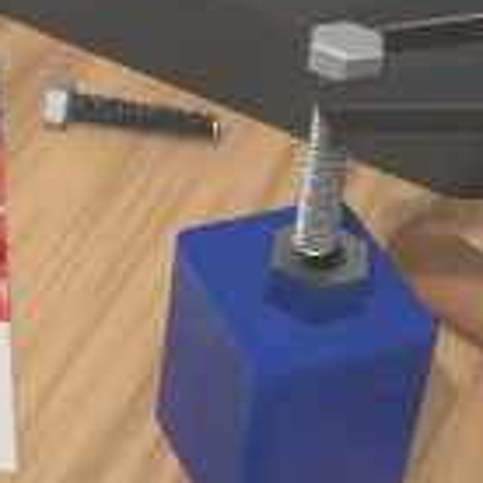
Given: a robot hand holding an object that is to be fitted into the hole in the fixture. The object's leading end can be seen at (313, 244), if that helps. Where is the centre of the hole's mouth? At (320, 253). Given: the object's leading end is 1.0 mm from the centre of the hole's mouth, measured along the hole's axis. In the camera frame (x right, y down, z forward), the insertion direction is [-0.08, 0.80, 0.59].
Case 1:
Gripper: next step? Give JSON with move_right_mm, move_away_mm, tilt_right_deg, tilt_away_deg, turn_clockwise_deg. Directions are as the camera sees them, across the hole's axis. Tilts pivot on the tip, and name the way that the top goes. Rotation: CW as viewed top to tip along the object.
{"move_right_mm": 1.2, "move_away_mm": -0.4, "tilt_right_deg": 0, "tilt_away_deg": -7, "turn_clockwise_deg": 0}
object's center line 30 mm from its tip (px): (345, 53)
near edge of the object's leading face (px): (311, 255)
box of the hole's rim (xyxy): [293, 236, 346, 271]
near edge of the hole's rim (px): (317, 270)
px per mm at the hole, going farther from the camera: 4.6
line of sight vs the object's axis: 58°
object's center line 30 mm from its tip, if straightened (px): (344, 67)
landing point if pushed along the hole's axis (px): (312, 250)
